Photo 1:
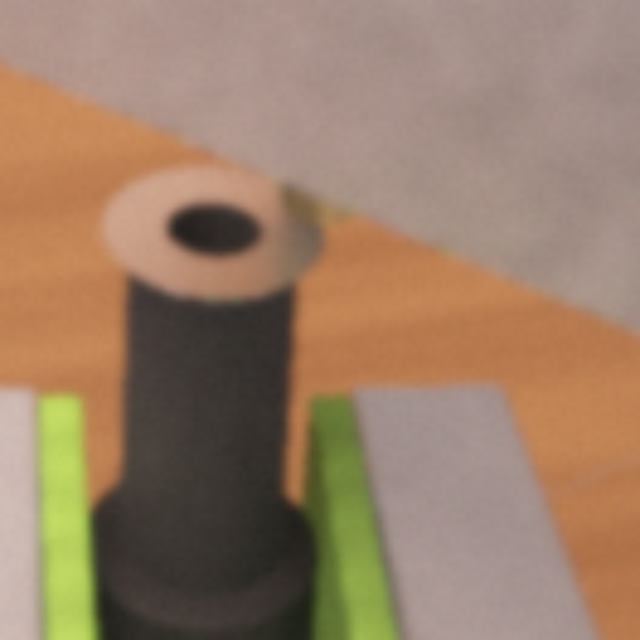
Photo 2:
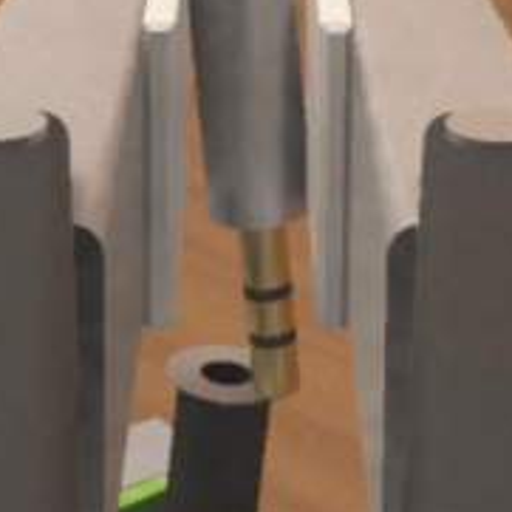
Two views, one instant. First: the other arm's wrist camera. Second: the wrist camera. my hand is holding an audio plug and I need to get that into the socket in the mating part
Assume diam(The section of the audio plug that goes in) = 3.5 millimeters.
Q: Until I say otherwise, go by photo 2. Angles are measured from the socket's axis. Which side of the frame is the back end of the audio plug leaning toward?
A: Left
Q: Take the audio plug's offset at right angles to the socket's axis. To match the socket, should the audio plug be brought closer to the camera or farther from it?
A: Farther
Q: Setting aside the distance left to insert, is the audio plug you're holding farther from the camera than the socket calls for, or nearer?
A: Nearer
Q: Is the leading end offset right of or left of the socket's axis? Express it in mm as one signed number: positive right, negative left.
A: 3.8
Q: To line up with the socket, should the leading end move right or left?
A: Left
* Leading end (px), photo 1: [321, 204]
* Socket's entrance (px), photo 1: [213, 230]
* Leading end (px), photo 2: [277, 392]
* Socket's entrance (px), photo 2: [226, 373]
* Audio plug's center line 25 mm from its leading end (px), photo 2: [247, 60]
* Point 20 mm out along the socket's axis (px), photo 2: [256, 115]
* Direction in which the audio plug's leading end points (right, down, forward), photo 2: [0.08, 0.98, 0.16]
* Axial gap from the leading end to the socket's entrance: 0.3 mm
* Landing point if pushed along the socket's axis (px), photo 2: [276, 397]
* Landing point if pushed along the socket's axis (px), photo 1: [321, 212]
